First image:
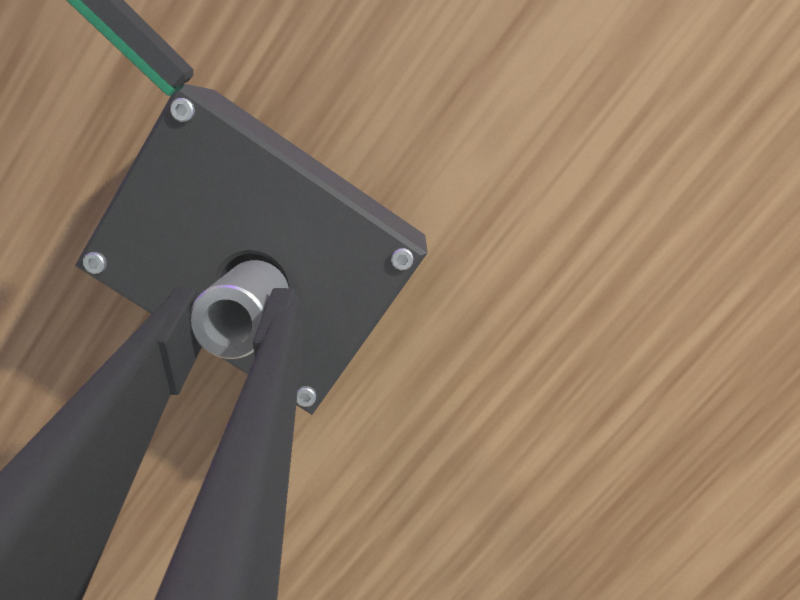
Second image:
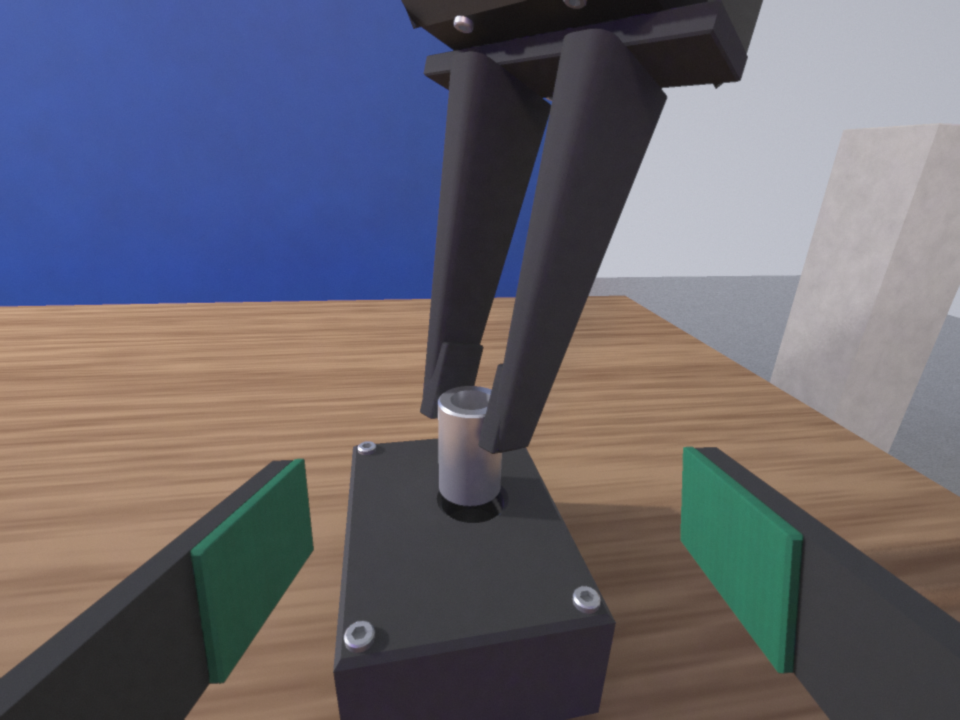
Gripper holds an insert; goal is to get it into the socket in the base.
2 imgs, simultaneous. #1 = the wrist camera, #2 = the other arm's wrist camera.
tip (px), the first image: [256, 292]
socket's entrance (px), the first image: [251, 287]
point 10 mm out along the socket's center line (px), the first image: [243, 295]
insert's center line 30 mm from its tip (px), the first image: [228, 322]
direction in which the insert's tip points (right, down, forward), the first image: [0.03, -0.25, 0.97]
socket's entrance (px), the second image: [472, 497]
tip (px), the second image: [469, 485]
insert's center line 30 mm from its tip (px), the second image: [471, 402]
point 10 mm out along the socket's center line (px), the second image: [473, 471]
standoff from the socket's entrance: 3.2 mm
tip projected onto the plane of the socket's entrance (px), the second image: [469, 493]
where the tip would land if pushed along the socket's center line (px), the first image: [259, 289]
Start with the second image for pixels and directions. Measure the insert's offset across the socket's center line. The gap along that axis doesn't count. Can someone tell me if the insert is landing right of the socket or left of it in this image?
It's landing left of it.
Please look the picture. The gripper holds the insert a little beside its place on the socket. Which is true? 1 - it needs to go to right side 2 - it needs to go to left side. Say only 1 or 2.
1
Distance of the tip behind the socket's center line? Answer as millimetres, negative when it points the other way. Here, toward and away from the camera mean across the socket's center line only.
2.2
